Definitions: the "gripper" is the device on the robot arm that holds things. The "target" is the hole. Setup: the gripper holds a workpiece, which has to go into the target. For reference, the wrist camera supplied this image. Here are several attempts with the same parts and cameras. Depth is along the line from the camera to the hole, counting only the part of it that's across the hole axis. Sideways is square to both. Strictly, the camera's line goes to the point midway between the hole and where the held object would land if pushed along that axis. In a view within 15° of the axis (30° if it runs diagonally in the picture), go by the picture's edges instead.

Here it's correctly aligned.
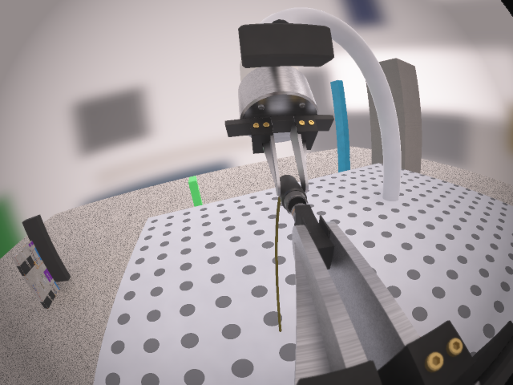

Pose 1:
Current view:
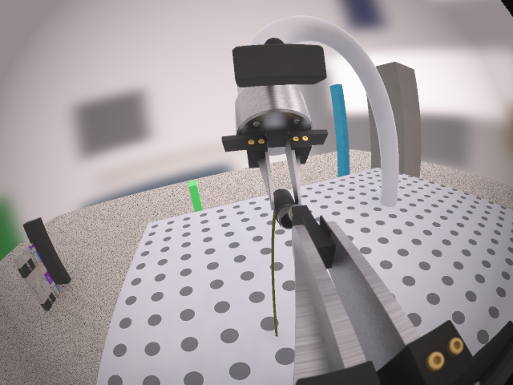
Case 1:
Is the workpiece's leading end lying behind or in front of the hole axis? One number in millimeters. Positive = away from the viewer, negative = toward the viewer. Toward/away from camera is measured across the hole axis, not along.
-10.7

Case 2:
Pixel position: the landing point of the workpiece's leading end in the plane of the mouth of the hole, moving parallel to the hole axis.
(293, 205)

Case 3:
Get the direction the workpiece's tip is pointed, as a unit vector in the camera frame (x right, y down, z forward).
[-0.06, -0.36, 0.93]

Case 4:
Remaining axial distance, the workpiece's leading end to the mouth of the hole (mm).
9.4 mm

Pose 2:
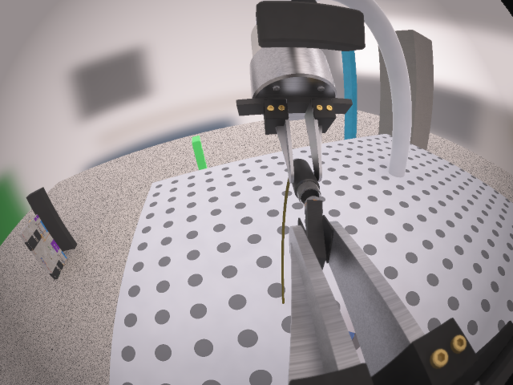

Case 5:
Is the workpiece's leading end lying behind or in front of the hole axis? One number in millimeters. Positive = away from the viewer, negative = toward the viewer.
-1.8

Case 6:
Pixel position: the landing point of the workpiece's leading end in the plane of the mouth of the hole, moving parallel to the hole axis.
(310, 194)

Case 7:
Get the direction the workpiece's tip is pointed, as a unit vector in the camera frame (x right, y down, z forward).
[0.24, -0.58, 0.78]

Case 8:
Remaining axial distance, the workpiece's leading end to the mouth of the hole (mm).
8.3 mm
